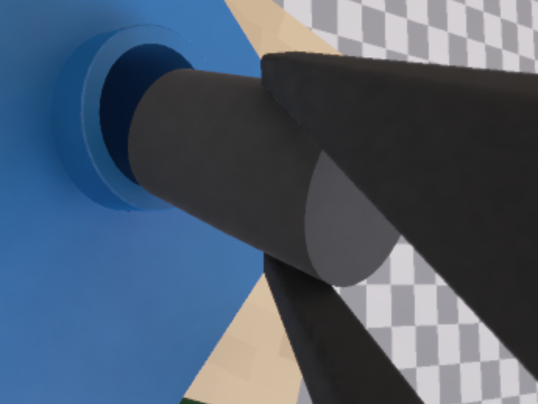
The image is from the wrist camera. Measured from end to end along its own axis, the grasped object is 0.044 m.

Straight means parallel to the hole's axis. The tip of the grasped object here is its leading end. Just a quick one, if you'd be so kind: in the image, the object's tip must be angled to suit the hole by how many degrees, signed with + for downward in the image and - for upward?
+16°
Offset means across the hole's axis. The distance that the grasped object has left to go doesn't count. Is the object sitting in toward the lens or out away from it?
out
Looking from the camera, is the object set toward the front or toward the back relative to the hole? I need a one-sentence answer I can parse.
It is set toward the back.
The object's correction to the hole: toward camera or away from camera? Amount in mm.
Toward camera, 1.2 mm.
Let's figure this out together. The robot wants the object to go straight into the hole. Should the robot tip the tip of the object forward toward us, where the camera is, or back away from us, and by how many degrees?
Back away from us, 2 degrees.
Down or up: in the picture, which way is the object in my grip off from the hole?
down
